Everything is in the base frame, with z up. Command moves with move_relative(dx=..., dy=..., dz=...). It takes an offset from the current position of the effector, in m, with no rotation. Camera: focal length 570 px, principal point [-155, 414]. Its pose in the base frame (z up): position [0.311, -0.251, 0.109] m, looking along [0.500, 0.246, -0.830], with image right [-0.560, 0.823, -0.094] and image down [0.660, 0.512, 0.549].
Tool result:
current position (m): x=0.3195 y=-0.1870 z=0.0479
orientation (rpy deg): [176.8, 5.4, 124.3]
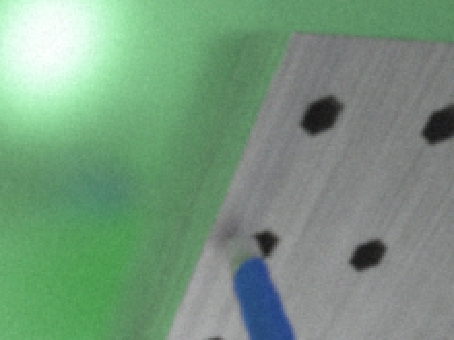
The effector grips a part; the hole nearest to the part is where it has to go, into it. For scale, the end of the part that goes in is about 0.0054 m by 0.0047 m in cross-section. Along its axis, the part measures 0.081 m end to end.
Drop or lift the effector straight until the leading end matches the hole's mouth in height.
move_relative(dx=0.0000, dy=0.0000, dz=-0.0007)
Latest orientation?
[176.8, 5.4, 124.3]
